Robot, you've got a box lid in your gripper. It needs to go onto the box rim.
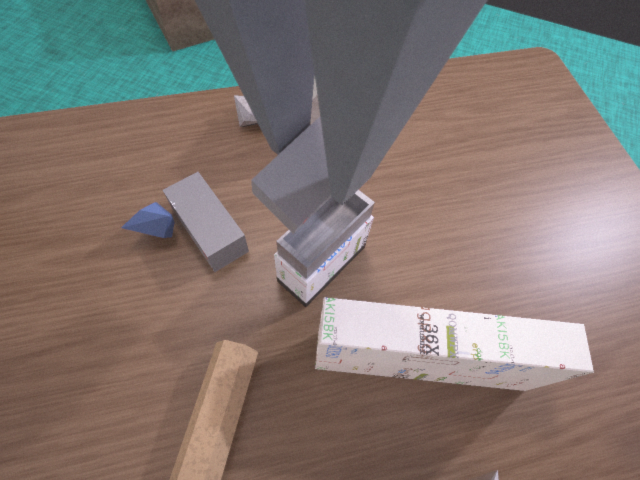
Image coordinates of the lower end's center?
(318, 170)
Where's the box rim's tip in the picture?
(327, 221)
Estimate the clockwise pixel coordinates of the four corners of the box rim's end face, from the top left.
(276, 241), (344, 179), (374, 202), (307, 268)
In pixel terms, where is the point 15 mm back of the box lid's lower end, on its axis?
(323, 159)
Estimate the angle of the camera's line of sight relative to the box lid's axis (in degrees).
18
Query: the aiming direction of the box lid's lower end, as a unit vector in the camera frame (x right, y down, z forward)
[-0.14, 0.11, 0.98]
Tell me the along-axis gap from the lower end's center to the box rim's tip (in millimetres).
35
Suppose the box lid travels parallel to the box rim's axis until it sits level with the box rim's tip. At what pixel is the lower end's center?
(315, 212)
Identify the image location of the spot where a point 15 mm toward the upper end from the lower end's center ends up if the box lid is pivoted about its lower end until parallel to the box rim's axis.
(319, 147)
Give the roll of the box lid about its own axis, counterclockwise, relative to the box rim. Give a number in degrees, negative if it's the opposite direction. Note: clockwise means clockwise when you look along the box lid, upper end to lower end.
0
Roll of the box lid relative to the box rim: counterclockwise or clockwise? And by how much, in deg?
0 degrees
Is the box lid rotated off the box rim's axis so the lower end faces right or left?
Left
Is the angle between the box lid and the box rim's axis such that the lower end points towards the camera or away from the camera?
Away
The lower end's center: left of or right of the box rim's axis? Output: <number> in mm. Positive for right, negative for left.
-6
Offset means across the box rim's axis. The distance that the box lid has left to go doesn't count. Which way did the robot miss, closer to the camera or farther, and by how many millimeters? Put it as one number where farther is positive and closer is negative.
+4 mm
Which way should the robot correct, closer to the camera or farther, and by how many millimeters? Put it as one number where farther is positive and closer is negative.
-4 mm
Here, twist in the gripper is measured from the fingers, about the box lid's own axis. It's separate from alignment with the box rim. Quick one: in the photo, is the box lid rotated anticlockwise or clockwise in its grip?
It's rotated clockwise in its grip.
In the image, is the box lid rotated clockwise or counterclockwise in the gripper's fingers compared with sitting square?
clockwise
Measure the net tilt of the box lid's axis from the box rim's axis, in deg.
22
